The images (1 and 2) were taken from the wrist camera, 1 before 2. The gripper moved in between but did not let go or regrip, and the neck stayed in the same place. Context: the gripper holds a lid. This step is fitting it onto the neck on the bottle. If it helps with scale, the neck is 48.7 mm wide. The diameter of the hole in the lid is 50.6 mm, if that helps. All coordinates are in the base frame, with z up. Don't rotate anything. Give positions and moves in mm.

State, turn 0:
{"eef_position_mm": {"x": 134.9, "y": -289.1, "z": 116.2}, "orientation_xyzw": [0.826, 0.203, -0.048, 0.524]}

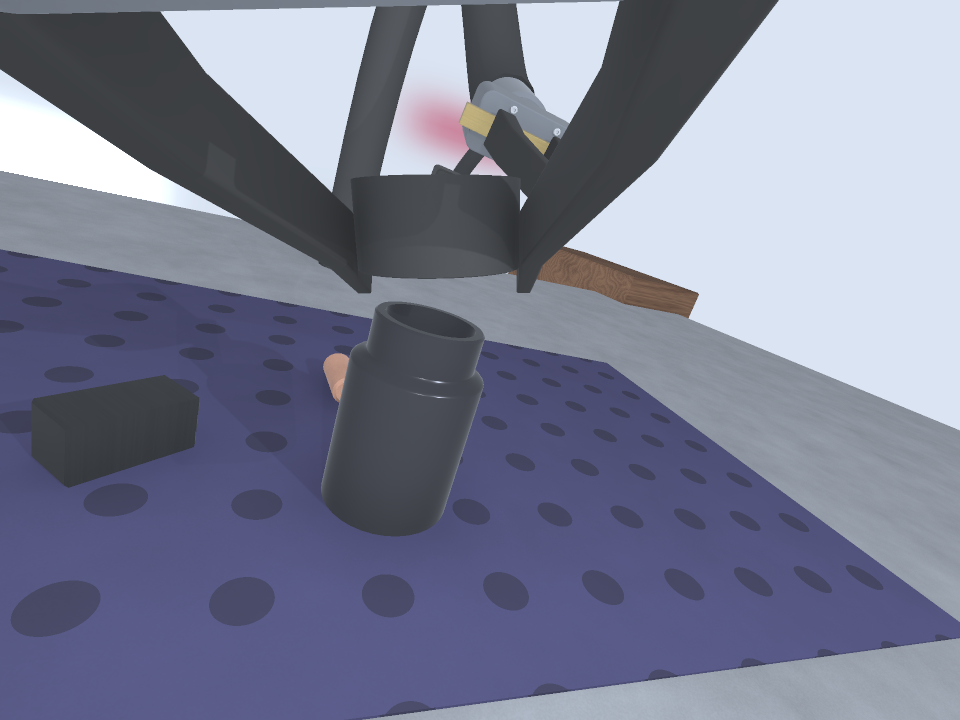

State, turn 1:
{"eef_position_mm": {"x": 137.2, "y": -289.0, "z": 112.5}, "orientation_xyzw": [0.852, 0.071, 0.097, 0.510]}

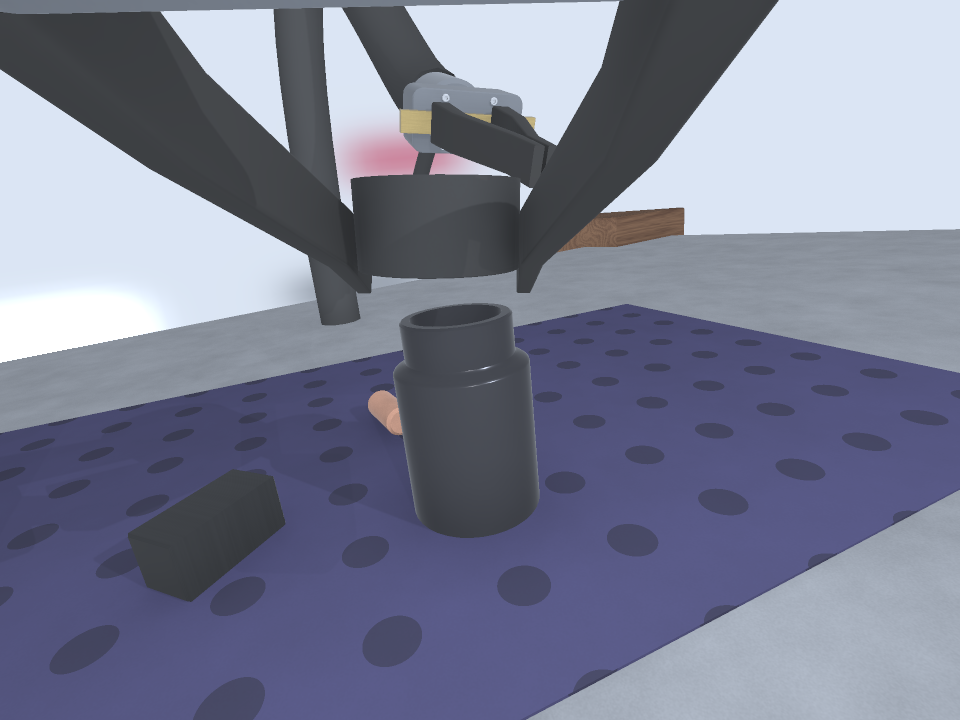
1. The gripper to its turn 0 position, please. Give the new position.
{"x": 134.9, "y": -289.1, "z": 116.2}
